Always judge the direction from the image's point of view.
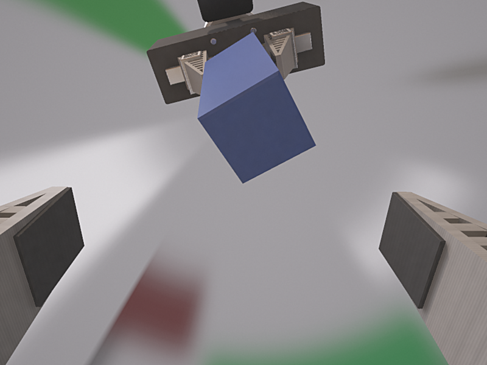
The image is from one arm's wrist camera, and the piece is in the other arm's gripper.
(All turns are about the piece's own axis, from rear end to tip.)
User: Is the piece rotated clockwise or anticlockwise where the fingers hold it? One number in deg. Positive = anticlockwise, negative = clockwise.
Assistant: 17
